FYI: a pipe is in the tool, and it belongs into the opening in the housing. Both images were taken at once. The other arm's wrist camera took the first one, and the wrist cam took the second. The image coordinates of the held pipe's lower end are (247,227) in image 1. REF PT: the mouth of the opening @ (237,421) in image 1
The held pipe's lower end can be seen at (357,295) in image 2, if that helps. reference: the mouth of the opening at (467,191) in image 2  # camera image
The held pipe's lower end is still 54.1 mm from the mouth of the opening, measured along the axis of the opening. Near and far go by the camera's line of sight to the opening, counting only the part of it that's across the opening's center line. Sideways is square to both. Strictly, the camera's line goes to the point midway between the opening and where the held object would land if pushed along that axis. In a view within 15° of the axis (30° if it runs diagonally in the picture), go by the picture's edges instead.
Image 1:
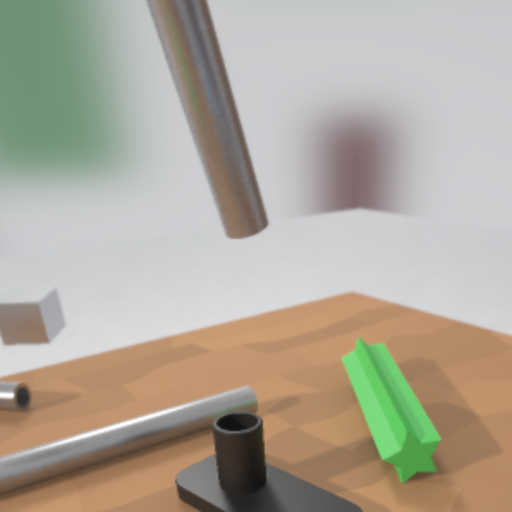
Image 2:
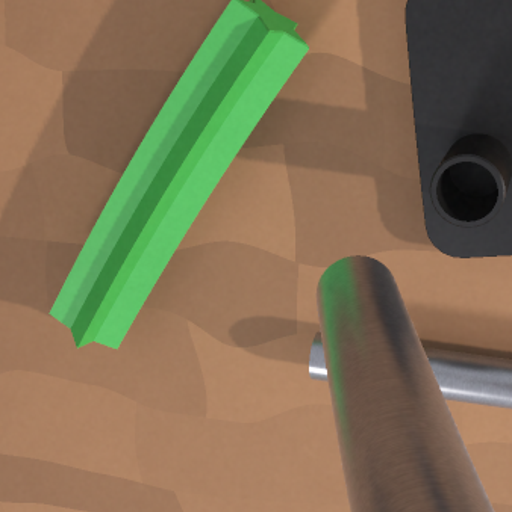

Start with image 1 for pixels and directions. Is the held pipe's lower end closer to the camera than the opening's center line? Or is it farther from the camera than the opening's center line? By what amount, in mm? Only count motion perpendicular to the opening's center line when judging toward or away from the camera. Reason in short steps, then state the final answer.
Image 1: tip at (247,227), opening at (237,421)
Image 2: tip at (357,295), opening at (467,191)
Let g be the gap along the axis, d the offset away from image 1's camera, and s the offset to the right in image 1
s ≈ 7.3 mm
In image 1 it looks 51.7 mm out along the axis: 0.9 g + 0.44 d - 0.01 s = 51.7
In image 2 it looks 20.6 mm out along the axis: 0.28 g + 0.94 d - 0.21 s = 20.6
Solving: g = 53.9 mm, d = 7.5 mm
=> Farther, 7.5 mm
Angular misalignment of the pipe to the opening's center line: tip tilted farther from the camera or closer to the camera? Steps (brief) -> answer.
If it were straight, the pipe would be seen about 81° from end-on
It's seen about 69° from end-on
Its tail end leans 81 - 69 = 12° closer to the camera, so its tip points farther from the camera
=> Farther
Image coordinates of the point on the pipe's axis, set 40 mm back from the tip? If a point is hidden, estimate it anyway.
(192,49)
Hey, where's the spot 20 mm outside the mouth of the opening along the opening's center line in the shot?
(231,359)
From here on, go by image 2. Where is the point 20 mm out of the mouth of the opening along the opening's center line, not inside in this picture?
(454,220)
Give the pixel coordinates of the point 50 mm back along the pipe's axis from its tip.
(405,464)
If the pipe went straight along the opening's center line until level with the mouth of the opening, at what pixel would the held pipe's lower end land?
(417,197)
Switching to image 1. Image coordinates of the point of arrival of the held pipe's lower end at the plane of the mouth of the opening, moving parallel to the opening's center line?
(259,410)
